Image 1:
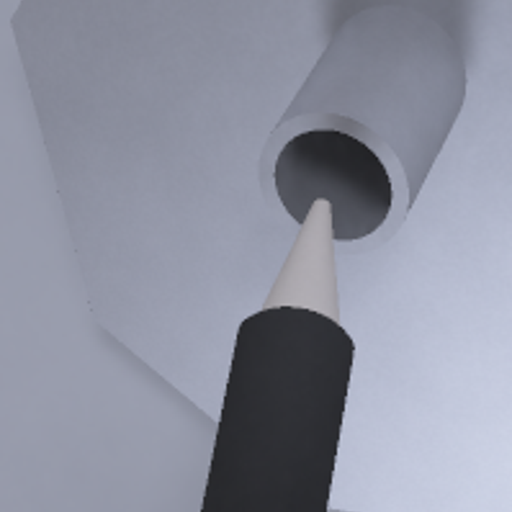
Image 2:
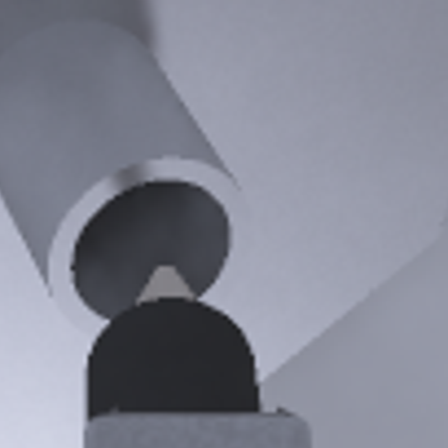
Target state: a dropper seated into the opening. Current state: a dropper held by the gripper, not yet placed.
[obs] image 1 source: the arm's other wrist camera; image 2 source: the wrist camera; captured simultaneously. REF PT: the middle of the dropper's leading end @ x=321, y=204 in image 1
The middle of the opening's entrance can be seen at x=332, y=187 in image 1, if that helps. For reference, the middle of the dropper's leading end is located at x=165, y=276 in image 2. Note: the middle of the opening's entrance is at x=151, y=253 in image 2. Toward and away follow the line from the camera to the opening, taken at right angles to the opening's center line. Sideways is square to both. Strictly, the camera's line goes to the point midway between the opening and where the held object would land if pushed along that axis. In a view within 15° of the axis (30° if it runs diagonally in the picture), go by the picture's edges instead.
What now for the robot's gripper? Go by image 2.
Tilt the dropper's tail end 10.9° right and 17.5° away from the camera, pivoting on its tip. Then guide it straight in.
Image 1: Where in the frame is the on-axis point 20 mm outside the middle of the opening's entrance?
x=275, y=285
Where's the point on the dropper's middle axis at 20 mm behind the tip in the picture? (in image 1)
x=294, y=347
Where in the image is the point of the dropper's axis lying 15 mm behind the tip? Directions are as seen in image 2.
x=169, y=351
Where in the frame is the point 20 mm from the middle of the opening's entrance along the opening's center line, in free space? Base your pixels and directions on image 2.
x=227, y=384
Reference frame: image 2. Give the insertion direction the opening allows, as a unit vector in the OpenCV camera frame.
[-0.33, -0.64, 0.69]
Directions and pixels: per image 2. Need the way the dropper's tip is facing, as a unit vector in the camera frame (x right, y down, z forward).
[-0.04, -0.53, 0.85]
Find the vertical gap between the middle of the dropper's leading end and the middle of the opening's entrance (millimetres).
4
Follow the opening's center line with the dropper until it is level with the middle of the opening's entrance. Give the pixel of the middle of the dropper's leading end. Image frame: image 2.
x=152, y=253
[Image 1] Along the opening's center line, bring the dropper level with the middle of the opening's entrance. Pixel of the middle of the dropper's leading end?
x=332, y=187
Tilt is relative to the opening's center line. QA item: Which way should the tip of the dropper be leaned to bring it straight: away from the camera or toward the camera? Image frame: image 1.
The tip should be leaned 12.8° away from the camera.
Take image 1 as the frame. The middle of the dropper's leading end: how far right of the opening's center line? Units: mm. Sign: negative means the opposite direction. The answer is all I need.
0
